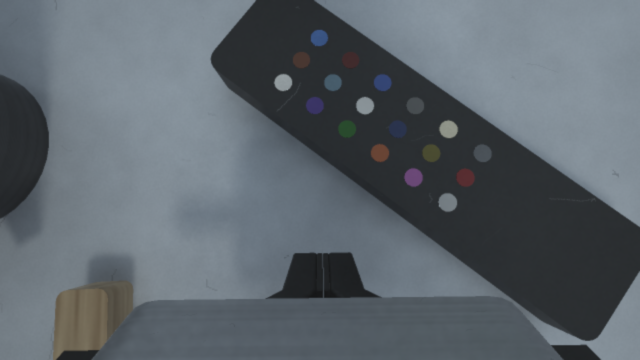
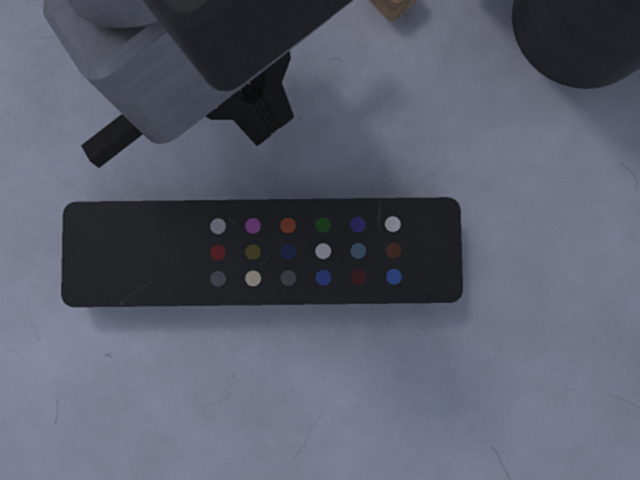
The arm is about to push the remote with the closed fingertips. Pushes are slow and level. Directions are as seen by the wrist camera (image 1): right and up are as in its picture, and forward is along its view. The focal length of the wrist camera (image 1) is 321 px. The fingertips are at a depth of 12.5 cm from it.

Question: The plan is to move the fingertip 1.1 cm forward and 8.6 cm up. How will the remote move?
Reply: It slides, and turns clockwise by about 25° (seen from above).

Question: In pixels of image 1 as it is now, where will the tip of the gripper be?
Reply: [322, 56]

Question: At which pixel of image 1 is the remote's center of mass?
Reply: [415, 152]

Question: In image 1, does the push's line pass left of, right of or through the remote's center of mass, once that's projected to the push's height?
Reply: Left of it

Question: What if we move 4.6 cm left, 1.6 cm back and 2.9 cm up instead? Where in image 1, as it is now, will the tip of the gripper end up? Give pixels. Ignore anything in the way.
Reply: [188, 192]

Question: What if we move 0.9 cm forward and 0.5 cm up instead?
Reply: [322, 248]
